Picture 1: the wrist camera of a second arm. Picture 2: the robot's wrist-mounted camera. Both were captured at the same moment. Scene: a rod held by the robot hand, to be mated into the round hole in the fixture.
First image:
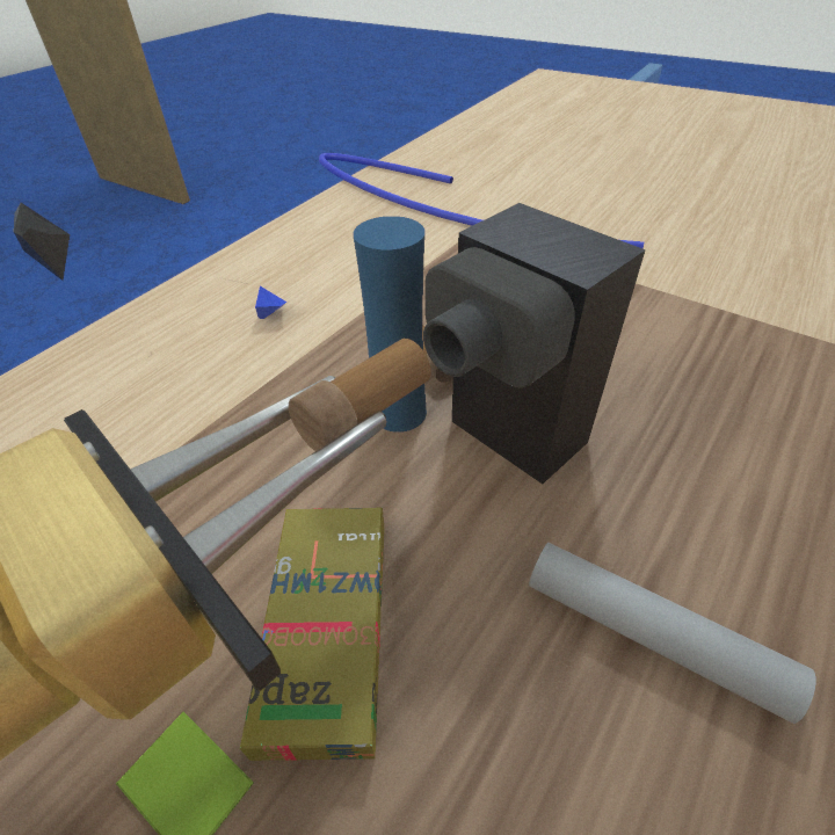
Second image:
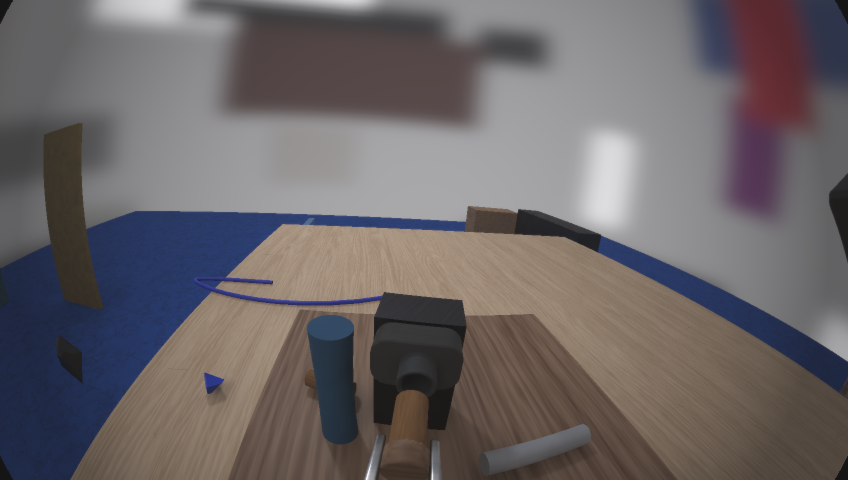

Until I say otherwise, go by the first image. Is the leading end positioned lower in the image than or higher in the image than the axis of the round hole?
Higher
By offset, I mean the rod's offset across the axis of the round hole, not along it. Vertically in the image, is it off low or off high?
High
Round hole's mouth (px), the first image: (444, 349)
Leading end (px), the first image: (413, 360)
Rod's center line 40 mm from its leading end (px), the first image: (315, 422)
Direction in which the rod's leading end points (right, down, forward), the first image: [0.72, -0.50, 0.48]
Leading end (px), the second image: (412, 401)
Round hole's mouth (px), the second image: (416, 386)
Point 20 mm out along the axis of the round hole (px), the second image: (413, 413)
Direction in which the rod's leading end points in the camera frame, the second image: [0.04, -0.26, 0.97]
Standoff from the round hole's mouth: 13.4 mm
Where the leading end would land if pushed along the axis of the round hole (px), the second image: (414, 383)
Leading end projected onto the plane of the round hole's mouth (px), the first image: (442, 343)
